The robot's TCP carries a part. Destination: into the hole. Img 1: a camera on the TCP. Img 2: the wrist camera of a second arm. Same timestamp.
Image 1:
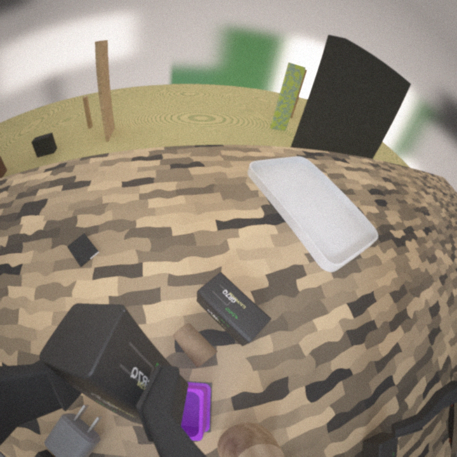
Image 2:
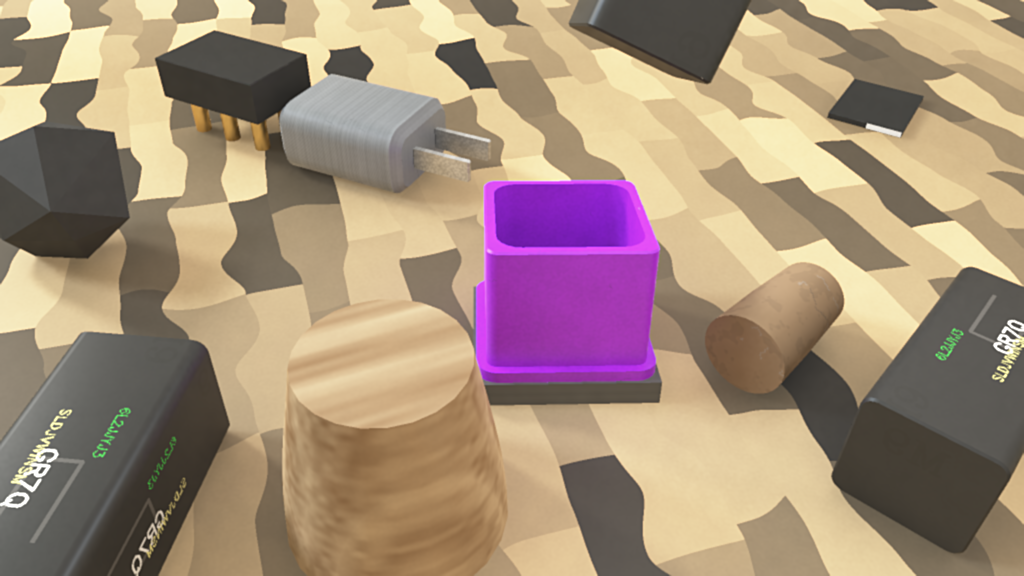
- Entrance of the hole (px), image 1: [173, 412]
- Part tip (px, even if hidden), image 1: [158, 402]
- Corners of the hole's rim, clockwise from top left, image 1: [149, 385], [200, 392], [198, 438], [147, 430]
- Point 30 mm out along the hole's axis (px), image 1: [157, 423]
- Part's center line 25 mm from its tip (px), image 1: [126, 378]
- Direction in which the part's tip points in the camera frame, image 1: [0.22, 0.88, 0.43]
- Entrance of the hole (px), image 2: [566, 213]
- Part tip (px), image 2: [635, 53]
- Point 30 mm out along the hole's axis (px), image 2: [573, 72]
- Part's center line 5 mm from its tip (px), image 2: [647, 28]
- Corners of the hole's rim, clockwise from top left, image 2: [493, 184], [625, 183], [649, 246], [496, 247]
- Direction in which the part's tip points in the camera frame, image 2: [-0.41, 0.88, 0.24]
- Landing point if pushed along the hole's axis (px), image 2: [620, 214]
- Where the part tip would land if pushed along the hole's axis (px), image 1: [175, 395]
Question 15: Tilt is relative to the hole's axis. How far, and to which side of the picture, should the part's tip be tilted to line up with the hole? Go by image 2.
22° to the right
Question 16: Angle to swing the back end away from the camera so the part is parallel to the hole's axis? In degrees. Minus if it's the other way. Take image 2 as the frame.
-19
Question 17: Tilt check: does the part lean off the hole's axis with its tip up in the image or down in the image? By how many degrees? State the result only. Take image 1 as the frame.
24° down
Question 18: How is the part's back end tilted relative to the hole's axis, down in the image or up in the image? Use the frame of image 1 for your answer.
Up
